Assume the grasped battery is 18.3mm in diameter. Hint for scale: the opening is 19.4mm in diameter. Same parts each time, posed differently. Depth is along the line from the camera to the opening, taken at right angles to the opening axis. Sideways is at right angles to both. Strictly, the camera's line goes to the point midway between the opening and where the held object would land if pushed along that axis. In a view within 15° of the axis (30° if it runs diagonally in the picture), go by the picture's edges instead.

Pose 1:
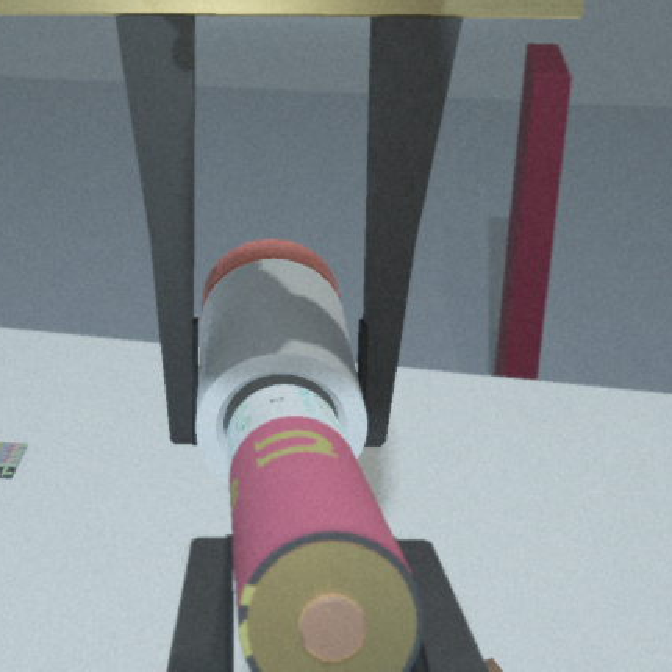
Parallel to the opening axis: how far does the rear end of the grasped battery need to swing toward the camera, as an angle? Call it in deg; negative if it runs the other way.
-18
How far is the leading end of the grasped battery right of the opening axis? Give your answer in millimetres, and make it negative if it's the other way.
+0.2
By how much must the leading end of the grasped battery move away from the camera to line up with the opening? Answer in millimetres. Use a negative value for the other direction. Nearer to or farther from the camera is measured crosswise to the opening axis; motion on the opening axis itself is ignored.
+2.8
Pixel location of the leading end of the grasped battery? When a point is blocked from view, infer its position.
[283, 441]
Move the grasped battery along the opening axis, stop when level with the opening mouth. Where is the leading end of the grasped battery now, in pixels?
[281, 413]
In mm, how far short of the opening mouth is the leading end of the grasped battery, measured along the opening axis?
7.9 mm

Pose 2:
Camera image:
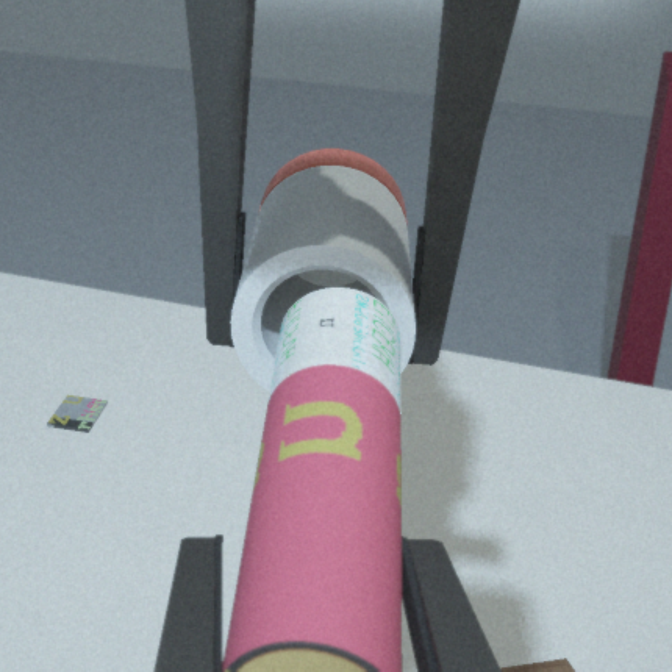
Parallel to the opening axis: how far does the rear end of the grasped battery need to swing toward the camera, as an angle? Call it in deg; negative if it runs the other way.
+6
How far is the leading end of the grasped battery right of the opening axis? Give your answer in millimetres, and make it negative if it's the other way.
+2.8
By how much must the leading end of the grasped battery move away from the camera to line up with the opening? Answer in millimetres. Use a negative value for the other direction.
+0.1
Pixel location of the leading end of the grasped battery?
[340, 337]
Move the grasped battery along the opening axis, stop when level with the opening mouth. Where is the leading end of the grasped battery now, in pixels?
[340, 331]
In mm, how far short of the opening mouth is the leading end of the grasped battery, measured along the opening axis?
2.0 mm

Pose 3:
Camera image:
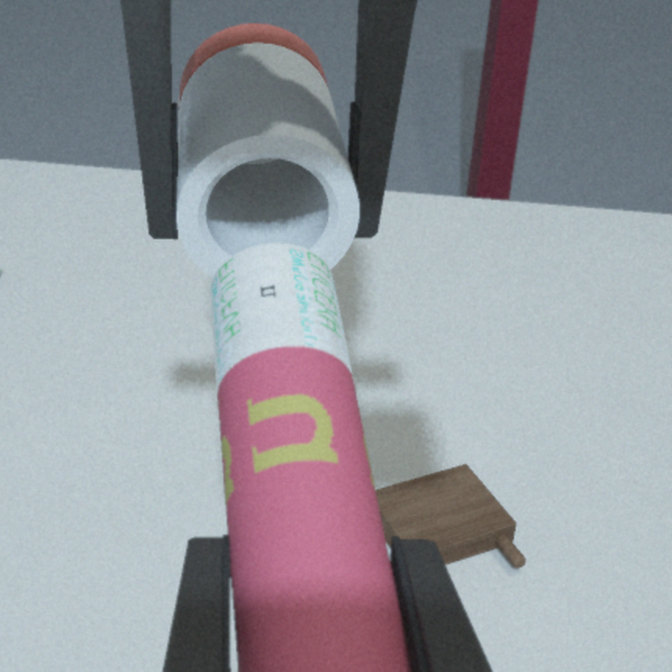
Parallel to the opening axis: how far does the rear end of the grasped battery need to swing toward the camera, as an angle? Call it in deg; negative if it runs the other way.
+11
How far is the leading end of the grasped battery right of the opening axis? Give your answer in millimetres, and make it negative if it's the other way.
-0.8
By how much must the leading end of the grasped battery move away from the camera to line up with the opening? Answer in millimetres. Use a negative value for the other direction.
-4.5
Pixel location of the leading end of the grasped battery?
[271, 287]
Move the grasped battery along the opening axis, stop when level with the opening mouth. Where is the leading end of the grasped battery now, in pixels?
[266, 242]
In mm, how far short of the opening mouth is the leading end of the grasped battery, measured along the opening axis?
12.5 mm

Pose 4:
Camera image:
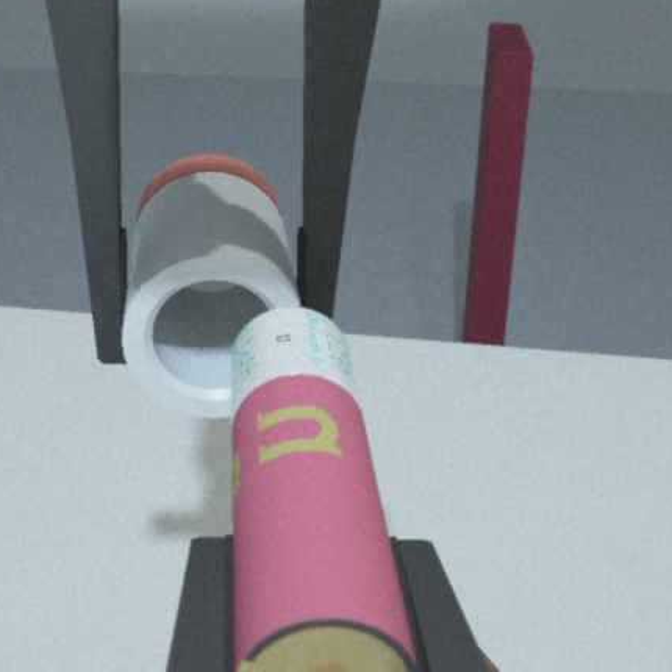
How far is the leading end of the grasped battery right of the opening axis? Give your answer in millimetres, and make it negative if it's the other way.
+11.4
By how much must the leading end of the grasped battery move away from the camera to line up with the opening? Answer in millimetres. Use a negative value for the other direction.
-3.9
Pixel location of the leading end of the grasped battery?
[290, 358]
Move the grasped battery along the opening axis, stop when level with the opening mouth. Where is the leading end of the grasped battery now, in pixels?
[289, 353]
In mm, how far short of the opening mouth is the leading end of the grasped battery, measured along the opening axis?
1.6 mm

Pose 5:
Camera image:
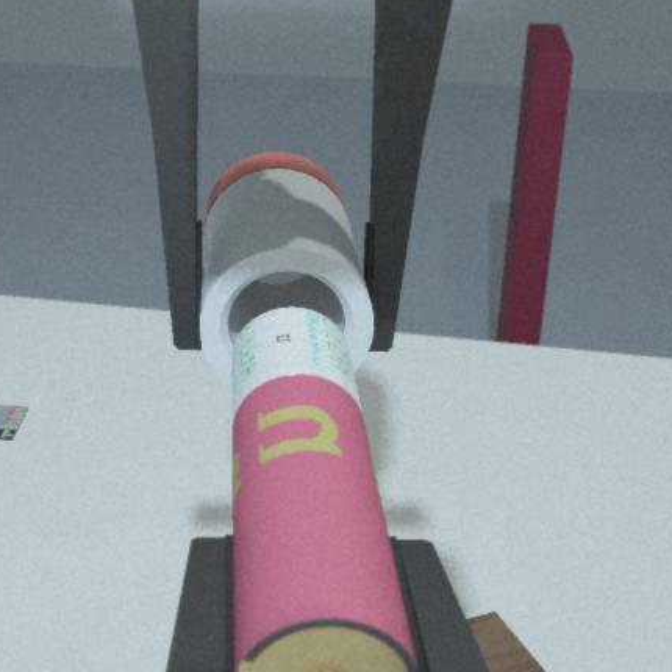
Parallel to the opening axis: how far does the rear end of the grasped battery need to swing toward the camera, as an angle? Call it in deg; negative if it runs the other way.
0
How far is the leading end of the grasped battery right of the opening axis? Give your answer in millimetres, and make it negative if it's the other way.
0.0
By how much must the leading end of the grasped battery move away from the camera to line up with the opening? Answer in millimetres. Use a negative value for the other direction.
0.0
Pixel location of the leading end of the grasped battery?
[290, 358]
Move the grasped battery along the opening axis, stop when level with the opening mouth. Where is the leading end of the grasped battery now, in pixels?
[286, 327]
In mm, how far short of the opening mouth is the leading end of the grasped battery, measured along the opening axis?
10.0 mm

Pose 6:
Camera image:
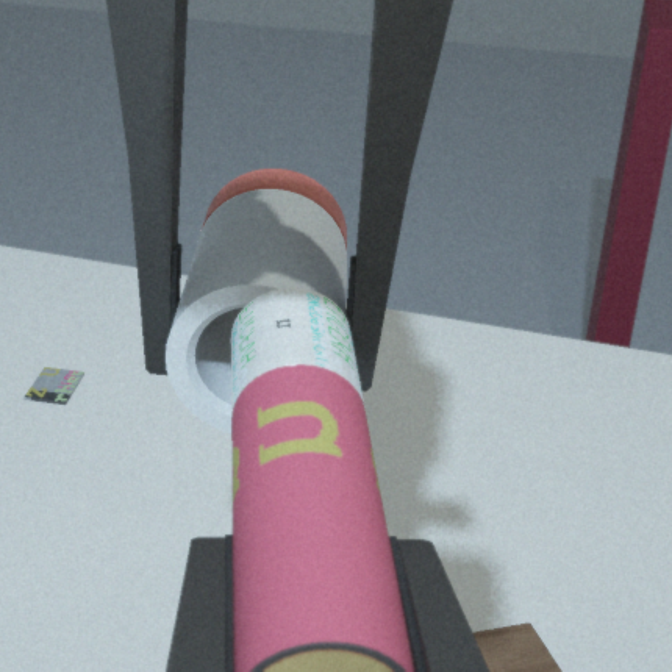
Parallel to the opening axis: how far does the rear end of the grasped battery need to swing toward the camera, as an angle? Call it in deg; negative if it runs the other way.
+2
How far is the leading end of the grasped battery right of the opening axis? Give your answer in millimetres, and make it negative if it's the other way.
+5.0
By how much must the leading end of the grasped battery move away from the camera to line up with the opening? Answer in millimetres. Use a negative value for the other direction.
+6.8
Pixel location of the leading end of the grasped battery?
[290, 337]
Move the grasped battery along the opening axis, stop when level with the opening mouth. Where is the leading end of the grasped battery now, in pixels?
[291, 331]
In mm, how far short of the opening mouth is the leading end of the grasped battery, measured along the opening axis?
1.6 mm

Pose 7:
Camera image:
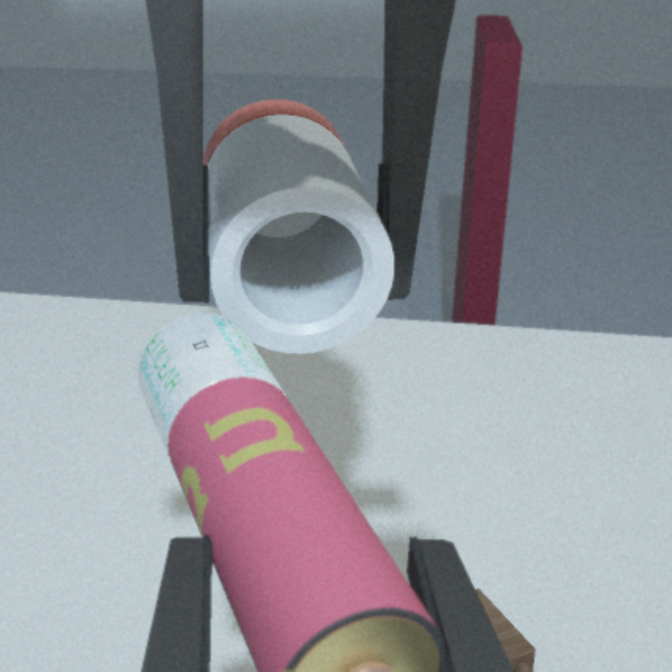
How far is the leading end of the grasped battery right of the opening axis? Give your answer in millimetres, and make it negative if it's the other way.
-18.5
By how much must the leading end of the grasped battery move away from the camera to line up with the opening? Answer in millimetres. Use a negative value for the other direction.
-10.1
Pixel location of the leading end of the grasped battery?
[195, 365]
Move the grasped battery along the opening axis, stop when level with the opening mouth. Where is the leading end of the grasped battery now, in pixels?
[194, 347]
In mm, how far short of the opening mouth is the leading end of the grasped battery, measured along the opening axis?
5.7 mm

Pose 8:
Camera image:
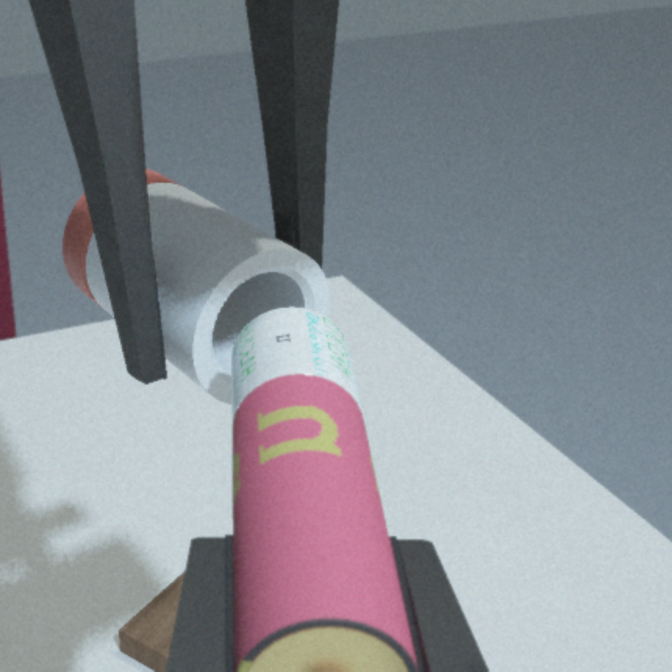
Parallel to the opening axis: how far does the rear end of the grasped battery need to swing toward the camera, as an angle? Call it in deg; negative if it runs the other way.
-27
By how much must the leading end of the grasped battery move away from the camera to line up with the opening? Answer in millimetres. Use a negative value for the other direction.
+4.9
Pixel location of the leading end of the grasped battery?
[290, 358]
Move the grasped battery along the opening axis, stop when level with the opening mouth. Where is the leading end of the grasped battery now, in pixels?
[241, 325]
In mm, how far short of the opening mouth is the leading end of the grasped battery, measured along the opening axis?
13.2 mm
